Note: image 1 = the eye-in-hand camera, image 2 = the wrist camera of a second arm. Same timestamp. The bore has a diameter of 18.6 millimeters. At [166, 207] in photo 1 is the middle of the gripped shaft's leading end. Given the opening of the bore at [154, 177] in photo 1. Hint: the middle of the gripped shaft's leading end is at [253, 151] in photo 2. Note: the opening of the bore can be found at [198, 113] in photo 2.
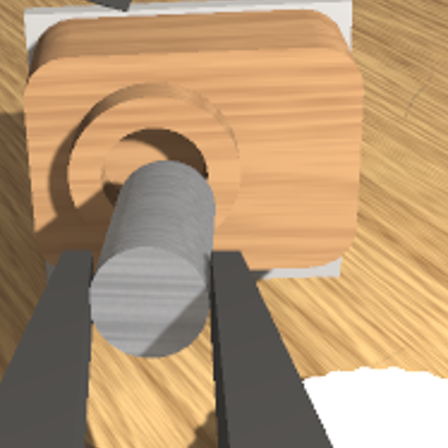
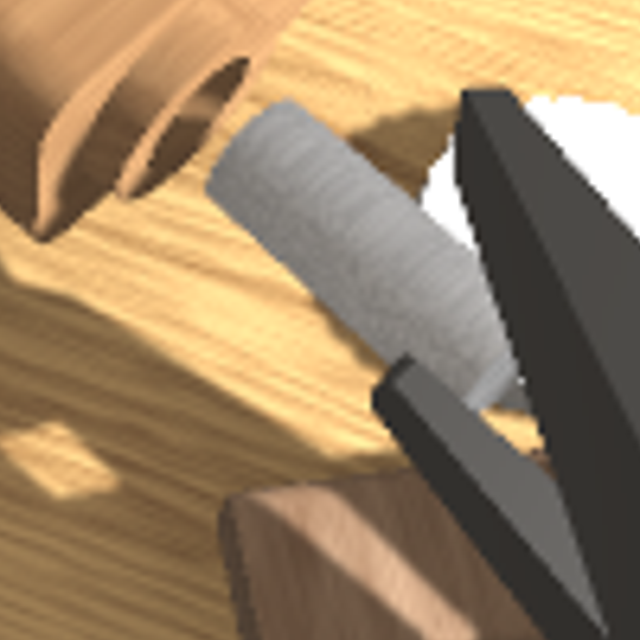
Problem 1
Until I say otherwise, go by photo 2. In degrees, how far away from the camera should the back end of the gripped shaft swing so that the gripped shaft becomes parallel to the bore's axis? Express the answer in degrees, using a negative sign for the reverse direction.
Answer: 9.6
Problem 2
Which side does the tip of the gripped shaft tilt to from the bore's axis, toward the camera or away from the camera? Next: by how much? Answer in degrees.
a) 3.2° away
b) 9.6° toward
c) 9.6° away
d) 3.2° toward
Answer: c
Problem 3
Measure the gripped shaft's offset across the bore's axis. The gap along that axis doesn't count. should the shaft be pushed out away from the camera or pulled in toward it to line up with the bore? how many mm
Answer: pulled in toward the camera, 2.5 mm
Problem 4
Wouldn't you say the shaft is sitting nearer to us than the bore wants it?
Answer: No
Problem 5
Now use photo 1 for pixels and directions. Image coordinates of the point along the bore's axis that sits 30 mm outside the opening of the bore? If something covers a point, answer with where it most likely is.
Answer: [156, 264]
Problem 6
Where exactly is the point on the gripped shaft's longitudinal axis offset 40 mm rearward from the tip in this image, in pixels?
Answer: [148, 302]
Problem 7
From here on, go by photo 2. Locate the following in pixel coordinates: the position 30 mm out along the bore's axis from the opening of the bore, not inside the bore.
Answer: [384, 273]
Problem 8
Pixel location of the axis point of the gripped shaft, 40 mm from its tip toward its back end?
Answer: [503, 370]
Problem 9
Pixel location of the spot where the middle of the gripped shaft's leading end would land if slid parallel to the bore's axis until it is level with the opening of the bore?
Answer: [207, 111]
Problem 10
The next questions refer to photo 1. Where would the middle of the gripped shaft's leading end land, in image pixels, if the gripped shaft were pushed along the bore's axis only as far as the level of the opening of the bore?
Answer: [165, 186]
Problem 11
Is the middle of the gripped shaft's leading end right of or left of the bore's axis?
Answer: Right
